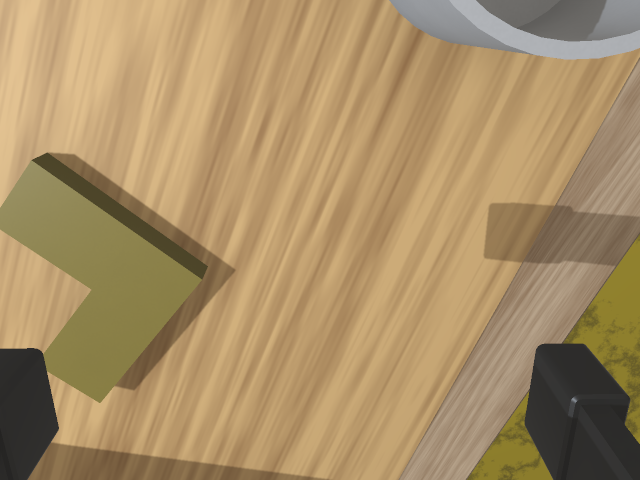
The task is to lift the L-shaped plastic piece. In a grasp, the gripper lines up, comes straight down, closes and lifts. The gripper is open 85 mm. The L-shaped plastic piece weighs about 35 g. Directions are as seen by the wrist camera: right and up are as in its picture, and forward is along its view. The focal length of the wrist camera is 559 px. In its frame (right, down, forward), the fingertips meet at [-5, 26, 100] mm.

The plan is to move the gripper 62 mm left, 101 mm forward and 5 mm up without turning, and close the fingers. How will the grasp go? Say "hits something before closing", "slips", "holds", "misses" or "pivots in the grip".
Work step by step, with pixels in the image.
Open fingertips: [15, 300] and [252, 298]
Their height above the table: 17 mm
Way in: clear.
Between the pads: nothing. They close 5 mm short of it.
Answer: misses
